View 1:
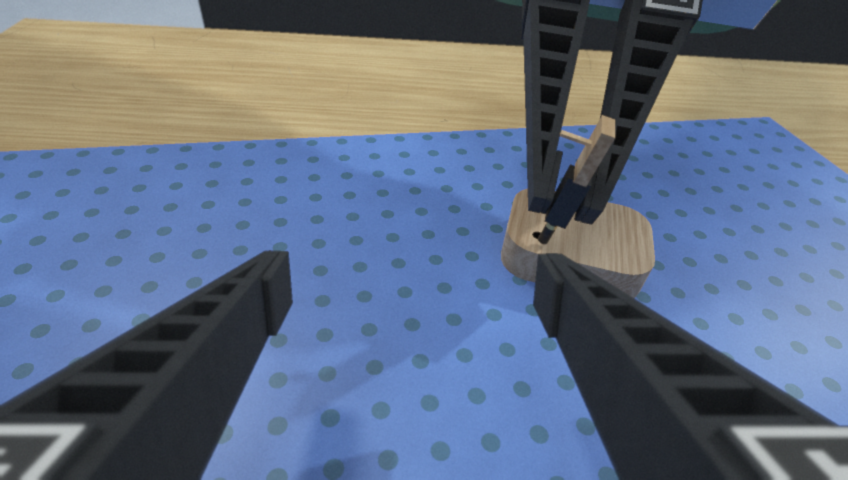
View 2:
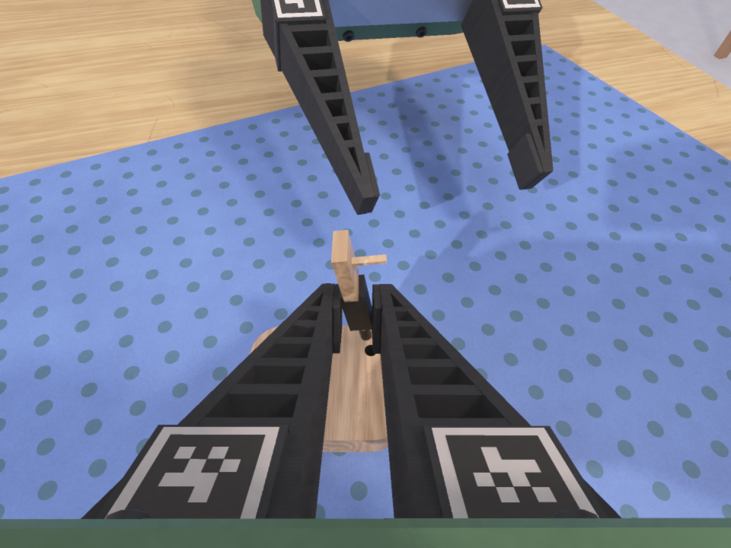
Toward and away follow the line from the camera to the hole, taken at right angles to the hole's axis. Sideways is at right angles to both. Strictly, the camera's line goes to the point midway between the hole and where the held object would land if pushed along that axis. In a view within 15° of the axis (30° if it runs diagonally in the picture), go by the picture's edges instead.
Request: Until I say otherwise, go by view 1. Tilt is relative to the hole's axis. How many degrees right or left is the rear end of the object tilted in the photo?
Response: 9° right.
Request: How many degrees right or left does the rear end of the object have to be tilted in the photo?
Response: 9° left.
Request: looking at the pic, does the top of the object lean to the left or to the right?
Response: right
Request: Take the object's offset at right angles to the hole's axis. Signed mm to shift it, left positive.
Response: 2 mm
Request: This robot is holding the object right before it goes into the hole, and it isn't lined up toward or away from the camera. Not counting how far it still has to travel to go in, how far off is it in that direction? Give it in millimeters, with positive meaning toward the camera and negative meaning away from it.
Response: +4 mm
